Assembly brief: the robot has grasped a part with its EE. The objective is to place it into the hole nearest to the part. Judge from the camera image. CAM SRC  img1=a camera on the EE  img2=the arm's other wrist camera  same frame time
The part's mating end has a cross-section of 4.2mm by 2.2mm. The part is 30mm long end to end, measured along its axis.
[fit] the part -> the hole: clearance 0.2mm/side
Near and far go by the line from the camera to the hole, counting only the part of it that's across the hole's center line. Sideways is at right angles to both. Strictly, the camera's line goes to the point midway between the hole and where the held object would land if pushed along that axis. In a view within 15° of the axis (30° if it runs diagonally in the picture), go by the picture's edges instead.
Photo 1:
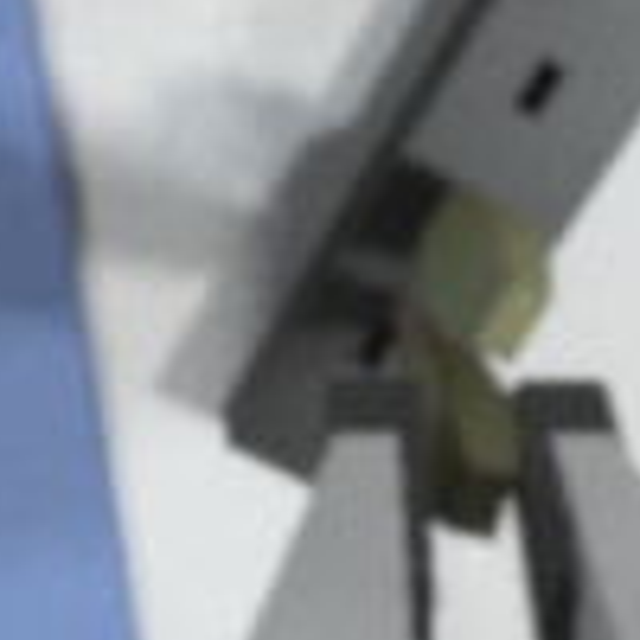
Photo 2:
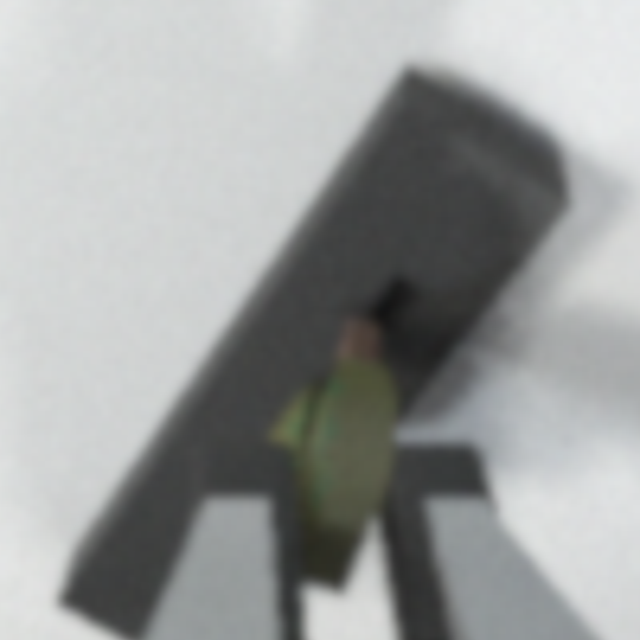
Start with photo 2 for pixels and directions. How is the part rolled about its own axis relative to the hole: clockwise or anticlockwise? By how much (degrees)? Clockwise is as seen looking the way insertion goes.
Hard to tell from this view: probably between 5° clockwise and 26° anticlockwise. I'd look again from closer, or from another side.
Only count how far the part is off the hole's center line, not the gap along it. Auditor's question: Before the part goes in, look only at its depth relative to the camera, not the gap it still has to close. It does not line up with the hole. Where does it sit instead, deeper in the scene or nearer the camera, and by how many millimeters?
Deeper in the scene, 2.4 mm
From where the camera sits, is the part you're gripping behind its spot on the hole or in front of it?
Behind
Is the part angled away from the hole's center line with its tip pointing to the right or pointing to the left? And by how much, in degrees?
0°
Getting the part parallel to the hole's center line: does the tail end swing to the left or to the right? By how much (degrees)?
0°
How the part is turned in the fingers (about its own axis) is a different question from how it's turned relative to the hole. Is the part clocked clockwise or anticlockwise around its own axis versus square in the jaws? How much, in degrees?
Unclear from this view: somewhere between 29° clockwise and 2° anticlockwise. I'd look again from closer, or from another side.
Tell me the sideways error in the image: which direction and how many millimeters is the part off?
Left, 2.5 mm
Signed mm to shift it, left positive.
-2.5 mm
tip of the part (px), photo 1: (414,331)
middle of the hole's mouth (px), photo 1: (377,346)
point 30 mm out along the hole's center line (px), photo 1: (434,513)
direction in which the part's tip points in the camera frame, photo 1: [-0.06, -0.46, 0.89]
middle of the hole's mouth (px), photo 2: (393,302)
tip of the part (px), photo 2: (356,345)
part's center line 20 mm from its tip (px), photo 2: (342,476)
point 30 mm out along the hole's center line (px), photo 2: (378,507)
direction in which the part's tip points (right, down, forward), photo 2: [0.16, -0.56, 0.81]
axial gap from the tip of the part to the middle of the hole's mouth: 0.30 cm
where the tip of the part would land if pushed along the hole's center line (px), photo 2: (358,328)
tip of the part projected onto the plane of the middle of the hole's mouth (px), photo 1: (409,318)
